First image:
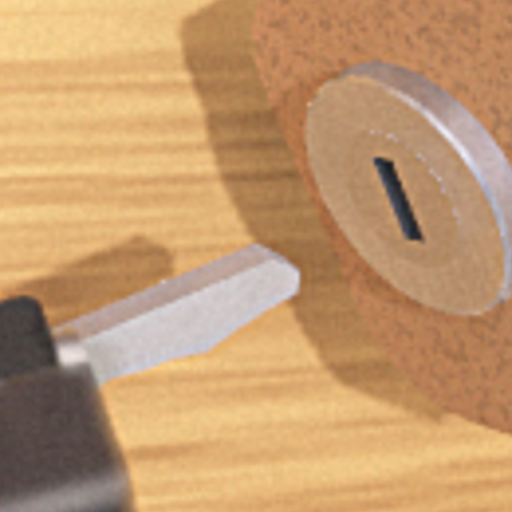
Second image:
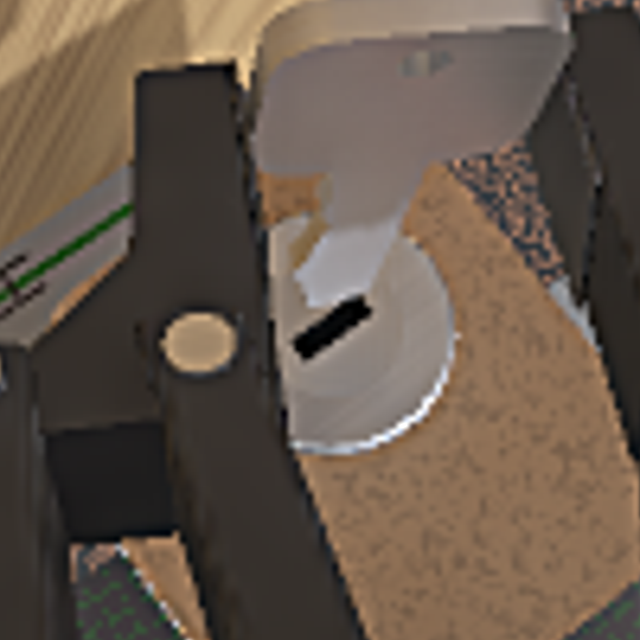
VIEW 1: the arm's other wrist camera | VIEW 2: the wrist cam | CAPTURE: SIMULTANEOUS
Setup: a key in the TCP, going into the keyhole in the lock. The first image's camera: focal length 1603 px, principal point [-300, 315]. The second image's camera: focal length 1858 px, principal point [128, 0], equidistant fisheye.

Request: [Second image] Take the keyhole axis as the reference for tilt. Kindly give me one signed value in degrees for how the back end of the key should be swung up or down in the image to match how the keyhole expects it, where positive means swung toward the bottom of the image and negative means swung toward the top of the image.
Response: +5.7°

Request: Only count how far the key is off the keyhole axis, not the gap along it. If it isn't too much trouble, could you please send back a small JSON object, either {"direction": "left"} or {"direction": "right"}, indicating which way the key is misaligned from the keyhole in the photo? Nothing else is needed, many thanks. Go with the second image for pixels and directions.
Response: {"direction": "left"}

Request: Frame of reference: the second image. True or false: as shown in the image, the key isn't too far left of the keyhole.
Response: False

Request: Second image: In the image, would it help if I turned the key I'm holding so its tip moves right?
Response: Yes

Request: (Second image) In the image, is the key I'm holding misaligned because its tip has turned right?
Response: No

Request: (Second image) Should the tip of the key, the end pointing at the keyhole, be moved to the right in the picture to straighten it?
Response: Yes

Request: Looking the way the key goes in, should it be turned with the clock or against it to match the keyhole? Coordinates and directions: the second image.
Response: Against it
